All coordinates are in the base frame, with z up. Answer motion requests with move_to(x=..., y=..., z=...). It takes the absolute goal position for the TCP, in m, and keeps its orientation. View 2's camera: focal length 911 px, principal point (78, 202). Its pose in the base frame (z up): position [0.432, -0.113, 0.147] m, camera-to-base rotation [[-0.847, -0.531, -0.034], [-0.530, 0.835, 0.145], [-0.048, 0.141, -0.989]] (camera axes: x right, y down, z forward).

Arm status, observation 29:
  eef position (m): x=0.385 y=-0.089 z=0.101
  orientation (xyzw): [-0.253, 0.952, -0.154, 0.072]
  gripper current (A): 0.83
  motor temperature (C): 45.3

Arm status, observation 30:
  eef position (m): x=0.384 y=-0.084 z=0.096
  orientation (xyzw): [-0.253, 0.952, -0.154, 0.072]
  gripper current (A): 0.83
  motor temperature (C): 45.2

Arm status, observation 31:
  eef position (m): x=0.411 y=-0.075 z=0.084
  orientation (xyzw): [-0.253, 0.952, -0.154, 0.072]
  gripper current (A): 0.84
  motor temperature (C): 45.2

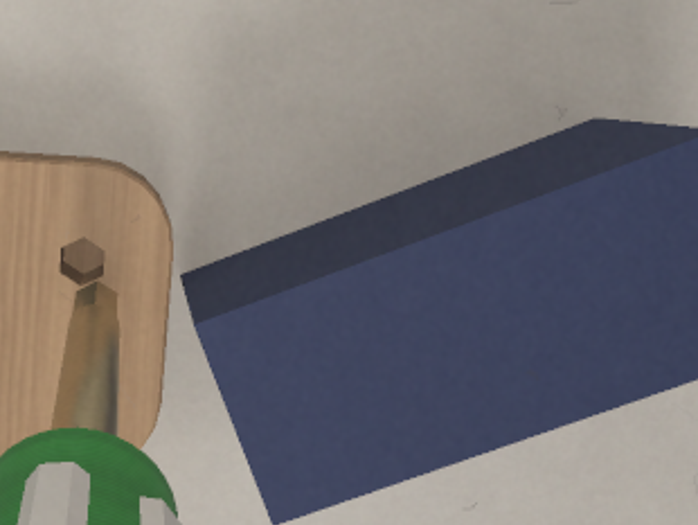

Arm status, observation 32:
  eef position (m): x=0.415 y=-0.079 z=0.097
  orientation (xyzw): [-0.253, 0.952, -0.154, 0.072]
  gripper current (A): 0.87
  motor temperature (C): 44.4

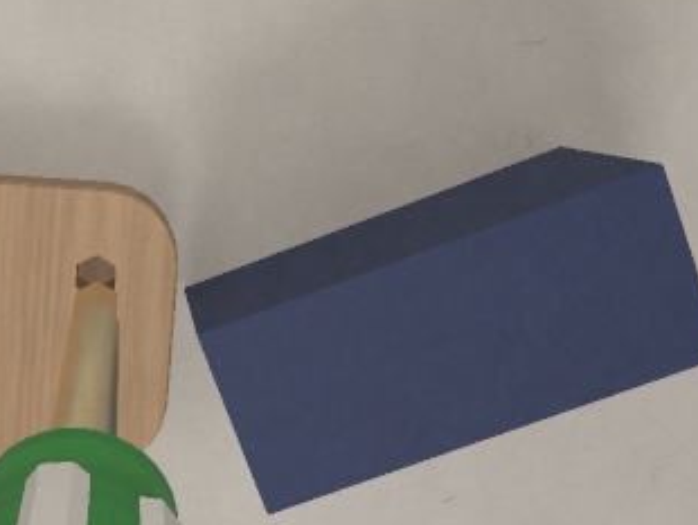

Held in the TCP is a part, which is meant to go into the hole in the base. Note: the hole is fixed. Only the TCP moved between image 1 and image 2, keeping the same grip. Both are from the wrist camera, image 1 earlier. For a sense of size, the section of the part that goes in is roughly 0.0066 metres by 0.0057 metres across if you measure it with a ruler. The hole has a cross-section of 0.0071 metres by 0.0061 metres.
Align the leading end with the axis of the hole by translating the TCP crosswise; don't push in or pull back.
move_to(x=0.416, y=-0.079, z=0.097)
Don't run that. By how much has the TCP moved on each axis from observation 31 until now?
x=0.004 y=-0.004 z=0.013
